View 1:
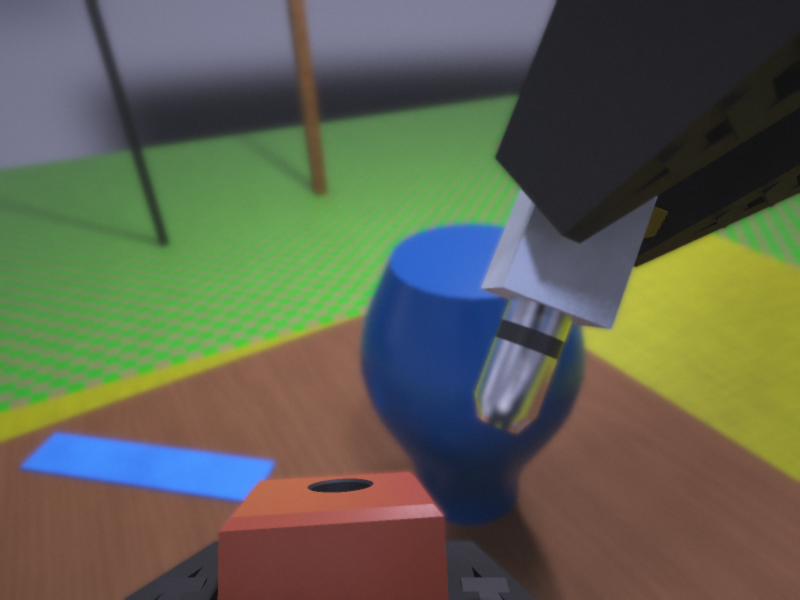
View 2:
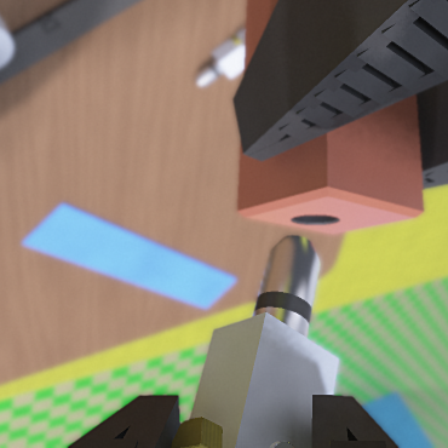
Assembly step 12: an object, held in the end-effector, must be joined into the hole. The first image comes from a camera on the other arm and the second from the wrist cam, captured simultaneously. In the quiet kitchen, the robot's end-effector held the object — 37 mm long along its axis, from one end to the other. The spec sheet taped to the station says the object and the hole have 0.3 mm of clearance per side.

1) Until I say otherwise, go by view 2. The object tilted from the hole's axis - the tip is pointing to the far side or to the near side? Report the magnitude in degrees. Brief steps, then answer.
If it were straight, the object would be seen about 80° from end-on
It's seen about 59° from end-on
Its tail end leans 80 - 59 = 21° to the near side, so its tip points to the far side
Answer: 21 degrees to the far side
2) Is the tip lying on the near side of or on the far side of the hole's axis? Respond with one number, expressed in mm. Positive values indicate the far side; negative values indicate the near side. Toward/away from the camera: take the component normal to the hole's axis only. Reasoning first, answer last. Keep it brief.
View 2: tip at (297, 244), hole at (315, 220)
View 1: tip at (497, 424), hole at (340, 485)
Let g be the gap along the axis, d the offset away from view 2's camera, and s the offset to the right in view 2
s ≈ -2.6 mm
In view 2 it looks 3.2 mm out along the axis: 0.98 g + 0.21 d = 3.2
In view 1 it looks 16.9 mm across the axis (right is positive): -0.68 d - 0.73 s = 16.9
Solving: g = 8.0 mm, d = -22.1 mm
Answer: -22.1
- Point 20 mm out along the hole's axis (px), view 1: (337, 330)
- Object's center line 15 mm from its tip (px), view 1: (546, 294)
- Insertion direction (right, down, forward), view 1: [0.04, 0.99, -0.14]
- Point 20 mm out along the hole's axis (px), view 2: (315, 348)
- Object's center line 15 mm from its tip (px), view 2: (273, 356)
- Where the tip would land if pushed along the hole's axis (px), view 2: (297, 185)
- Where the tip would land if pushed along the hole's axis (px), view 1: (502, 502)
